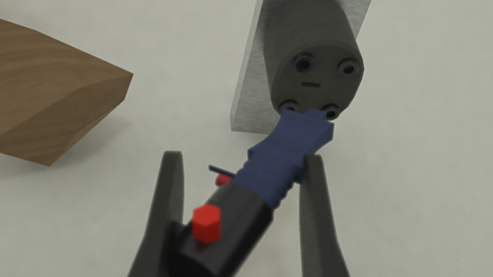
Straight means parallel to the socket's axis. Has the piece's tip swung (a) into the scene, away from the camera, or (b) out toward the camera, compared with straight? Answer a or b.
a
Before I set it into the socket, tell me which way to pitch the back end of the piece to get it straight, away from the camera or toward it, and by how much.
Away from the camera by 17°
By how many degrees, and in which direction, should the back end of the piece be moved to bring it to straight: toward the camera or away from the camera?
17°, away from the camera
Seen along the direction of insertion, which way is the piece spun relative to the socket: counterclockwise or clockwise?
It's spun counterclockwise.
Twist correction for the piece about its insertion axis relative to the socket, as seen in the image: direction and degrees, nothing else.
clockwise 13°
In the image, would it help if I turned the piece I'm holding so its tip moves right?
No
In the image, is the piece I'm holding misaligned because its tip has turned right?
Yes
